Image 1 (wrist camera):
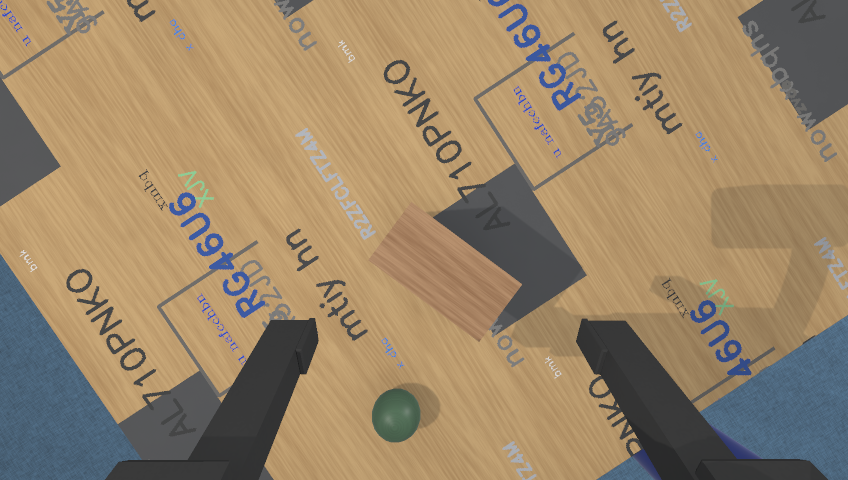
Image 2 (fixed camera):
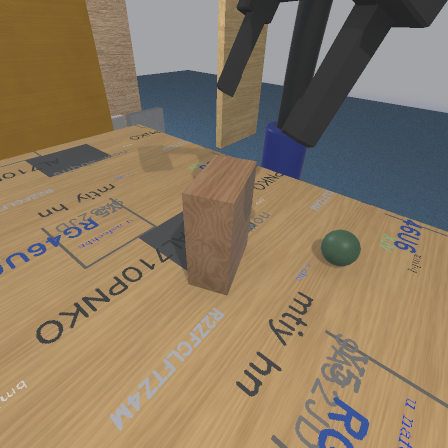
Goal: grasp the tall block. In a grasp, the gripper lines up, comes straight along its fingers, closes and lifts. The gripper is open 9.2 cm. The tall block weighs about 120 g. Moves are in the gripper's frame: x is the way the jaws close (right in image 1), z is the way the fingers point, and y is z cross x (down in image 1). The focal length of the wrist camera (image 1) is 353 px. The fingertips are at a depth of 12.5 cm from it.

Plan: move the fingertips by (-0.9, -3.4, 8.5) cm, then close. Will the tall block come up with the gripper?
No.
